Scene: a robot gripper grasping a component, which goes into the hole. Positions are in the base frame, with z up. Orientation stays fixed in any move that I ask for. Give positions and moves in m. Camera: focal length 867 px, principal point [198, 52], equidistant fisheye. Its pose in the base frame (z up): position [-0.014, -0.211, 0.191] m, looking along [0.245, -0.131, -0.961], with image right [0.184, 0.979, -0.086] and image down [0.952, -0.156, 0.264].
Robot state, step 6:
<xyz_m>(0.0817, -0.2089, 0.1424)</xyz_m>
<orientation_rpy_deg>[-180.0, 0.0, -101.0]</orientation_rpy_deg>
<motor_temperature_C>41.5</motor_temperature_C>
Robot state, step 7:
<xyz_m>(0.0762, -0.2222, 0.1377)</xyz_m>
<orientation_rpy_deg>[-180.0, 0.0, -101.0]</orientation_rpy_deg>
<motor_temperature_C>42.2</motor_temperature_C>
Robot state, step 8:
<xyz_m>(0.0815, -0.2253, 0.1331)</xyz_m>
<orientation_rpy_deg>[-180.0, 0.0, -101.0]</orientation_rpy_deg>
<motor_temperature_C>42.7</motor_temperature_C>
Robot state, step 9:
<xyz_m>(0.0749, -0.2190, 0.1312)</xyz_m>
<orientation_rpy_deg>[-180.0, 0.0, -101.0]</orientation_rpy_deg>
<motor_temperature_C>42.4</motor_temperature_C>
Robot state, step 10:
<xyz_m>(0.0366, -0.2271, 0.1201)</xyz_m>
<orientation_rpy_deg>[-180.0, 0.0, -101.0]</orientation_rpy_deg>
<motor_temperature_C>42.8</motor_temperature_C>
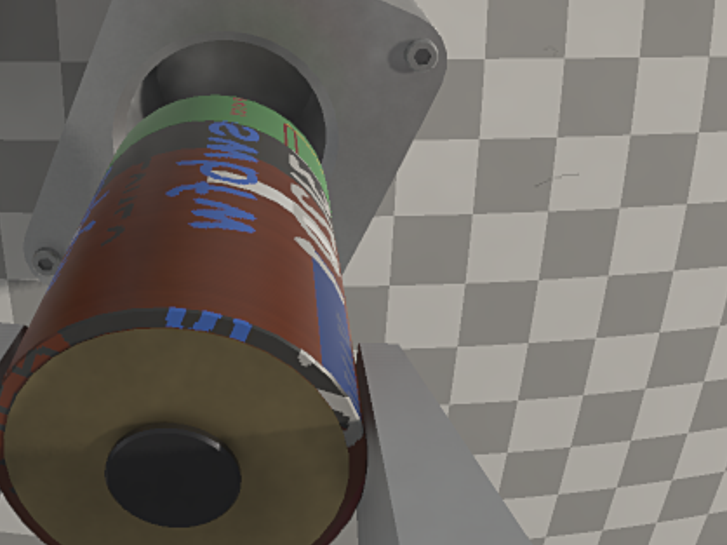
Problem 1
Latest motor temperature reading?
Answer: 42.8 C
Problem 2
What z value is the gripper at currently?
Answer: 0.1201
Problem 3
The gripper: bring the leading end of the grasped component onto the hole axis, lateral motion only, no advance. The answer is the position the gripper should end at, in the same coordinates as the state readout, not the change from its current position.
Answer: (0.0347, -0.2266, 0.1201)
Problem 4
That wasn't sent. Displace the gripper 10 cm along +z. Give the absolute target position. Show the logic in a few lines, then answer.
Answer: Now at (0.0366, -0.2271, 0.1201)
Move by (0.0000, 0.0000, 0.1000)
x: 0.0366 + 0.0000 = 0.0366
y: -0.2271 + 0.0000 = -0.2271
z: 0.1201 + 0.1000 = 0.2201
=> (0.0366, -0.2271, 0.2201)
